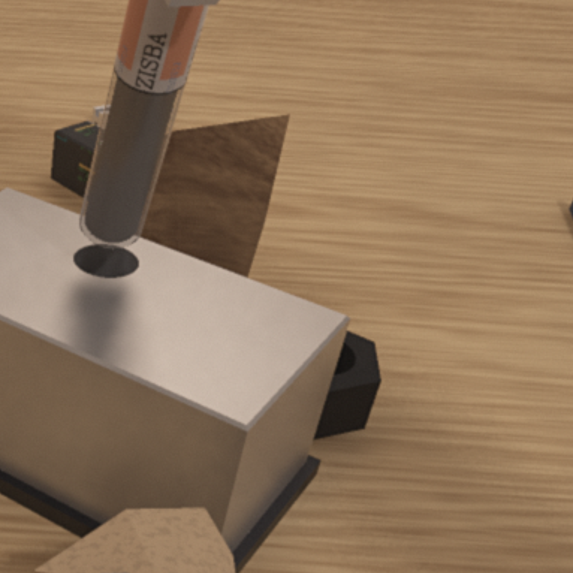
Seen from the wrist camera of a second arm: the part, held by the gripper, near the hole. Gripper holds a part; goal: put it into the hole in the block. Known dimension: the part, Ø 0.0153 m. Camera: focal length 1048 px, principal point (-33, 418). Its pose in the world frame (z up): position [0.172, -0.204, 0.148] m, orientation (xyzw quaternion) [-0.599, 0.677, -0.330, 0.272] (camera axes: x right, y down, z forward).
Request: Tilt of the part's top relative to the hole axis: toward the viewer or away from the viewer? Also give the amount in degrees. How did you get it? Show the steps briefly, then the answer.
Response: If it were straight, the part would be seen about 61° from end-on
It's seen about 47° from end-on
Its top leans 61 - 47 = 14° toward the viewer, so its bottom points away from the viewer
Answer: 14° toward
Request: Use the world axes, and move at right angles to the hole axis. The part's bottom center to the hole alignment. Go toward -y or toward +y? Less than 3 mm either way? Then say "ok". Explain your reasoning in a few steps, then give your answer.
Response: Move to the right ≈ 0.1 mm, along [-0.30, -0.95, 0.00]
Move away from the viewer ≈ -0.3 mm, along [0.95, -0.30, 0.00]
y: 0.1 × -0.95 + -0.3 × -0.3 = 0.0 mm
Answer: ok
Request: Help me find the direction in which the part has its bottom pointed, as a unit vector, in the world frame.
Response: [0.27, 0.02, -0.96]
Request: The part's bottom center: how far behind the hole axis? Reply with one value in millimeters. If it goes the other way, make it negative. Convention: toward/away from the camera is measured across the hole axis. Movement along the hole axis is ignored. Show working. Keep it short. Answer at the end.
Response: Bottom at (109, 228), hole at (106, 260)
Gap along the axis ≈ 8.8 mm
Pushed straight in, it lands at (105, 259)
Its miss has a component of 0.7 px away from the viewer
Scale that way ≈ 2.07 px/mm
Offset = 0.7 / 2.07 = 0.3 mm
Answer: 0.3
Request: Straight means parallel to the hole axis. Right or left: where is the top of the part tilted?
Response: right
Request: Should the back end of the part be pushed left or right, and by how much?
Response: Left, 6°
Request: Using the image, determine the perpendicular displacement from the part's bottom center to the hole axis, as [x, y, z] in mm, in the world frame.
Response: [-0.4, 0.0, 0.0]
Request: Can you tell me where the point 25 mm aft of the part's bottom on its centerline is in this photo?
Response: (130, 146)
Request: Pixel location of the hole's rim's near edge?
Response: (103, 277)
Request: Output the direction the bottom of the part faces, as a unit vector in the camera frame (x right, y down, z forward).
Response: [-0.08, 0.57, 0.81]
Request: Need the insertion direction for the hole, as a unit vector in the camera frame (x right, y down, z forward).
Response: [-0.03, 0.77, 0.63]
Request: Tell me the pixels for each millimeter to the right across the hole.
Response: 4.1
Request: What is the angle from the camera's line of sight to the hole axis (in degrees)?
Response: 60
